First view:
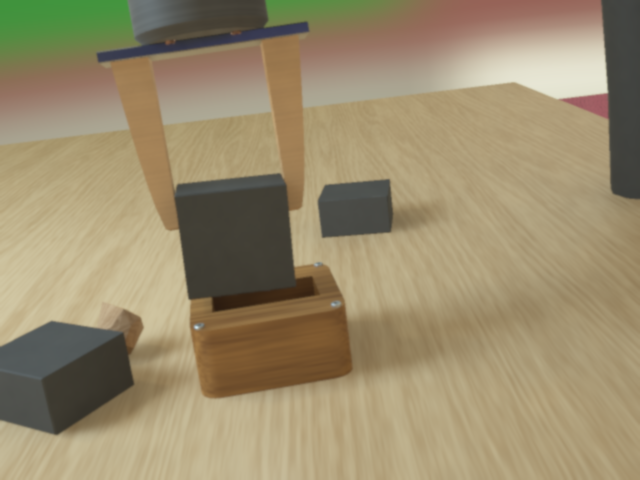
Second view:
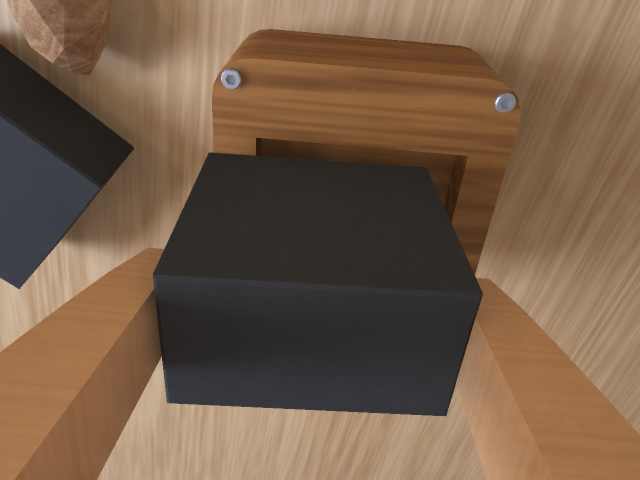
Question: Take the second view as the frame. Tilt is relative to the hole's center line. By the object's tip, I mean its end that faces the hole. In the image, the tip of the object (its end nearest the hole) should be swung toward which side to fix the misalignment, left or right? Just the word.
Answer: right
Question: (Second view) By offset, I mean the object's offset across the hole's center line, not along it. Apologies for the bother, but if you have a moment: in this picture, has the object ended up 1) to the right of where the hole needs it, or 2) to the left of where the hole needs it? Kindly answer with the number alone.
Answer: 2
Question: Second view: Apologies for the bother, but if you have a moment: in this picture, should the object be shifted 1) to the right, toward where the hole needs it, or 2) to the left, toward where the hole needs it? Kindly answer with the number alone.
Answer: 1
